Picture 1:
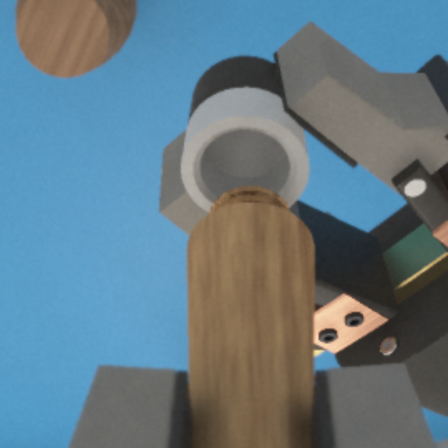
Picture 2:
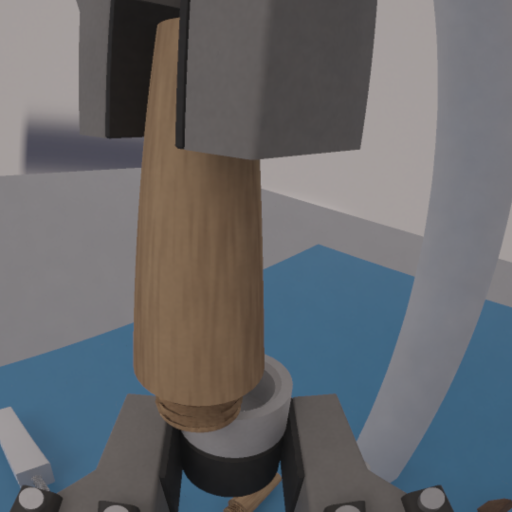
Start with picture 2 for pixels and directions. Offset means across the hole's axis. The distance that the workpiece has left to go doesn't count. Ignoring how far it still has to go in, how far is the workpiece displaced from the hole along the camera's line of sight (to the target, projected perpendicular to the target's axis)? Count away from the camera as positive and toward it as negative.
-8.0 mm
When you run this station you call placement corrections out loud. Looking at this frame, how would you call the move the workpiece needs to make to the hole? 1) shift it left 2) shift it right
2
